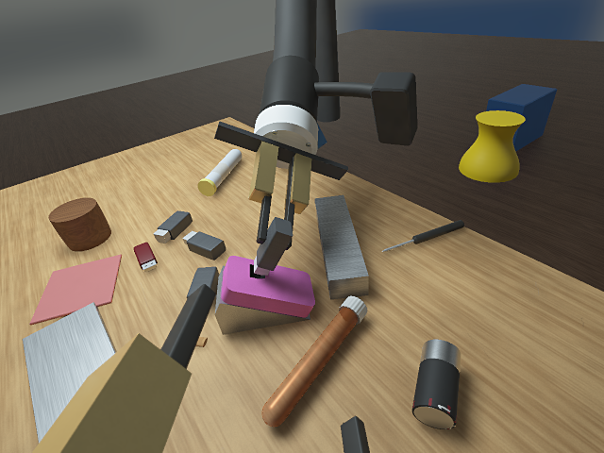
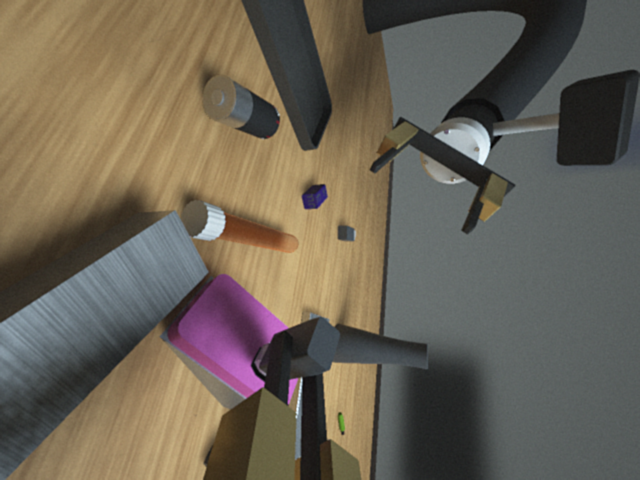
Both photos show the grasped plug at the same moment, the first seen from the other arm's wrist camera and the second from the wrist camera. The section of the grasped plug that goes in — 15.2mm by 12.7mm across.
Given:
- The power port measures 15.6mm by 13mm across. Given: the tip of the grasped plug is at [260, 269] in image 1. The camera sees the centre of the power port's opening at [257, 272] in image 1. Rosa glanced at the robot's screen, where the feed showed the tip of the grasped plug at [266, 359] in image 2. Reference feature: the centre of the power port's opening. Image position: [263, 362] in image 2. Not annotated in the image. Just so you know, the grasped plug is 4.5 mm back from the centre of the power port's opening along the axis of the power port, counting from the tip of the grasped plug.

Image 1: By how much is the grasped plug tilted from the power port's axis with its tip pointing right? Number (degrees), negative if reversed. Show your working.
Tip at [260, 269]
30 mm back along its center line: [274, 243]
If it were straight, that would be at [272, 242]
The difference has a component of 1.9 px right
At about 1.22 px/mm, that's 1.9 / 1.22 = 1.6 mm
Its back end leans asin(1.6 / 30) = 3° that way, so its tip points left
=> -3
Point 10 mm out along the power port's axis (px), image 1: [261, 263]
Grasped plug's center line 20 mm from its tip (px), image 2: [287, 353]
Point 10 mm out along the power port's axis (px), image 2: [274, 360]
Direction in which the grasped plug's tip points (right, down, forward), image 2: [-0.65, 0.43, 0.63]
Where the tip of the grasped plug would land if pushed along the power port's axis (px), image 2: [262, 360]
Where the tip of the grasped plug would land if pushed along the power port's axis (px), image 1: [258, 272]
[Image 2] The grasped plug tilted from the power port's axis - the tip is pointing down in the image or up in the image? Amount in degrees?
2° down
